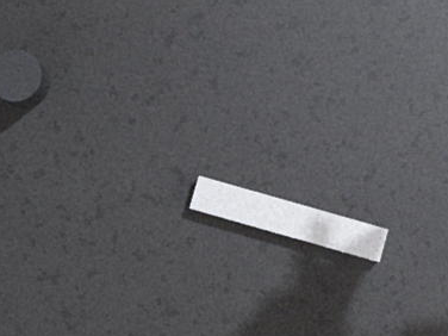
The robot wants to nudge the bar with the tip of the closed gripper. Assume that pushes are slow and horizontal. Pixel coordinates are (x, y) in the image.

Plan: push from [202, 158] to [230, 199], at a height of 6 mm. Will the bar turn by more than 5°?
Yes
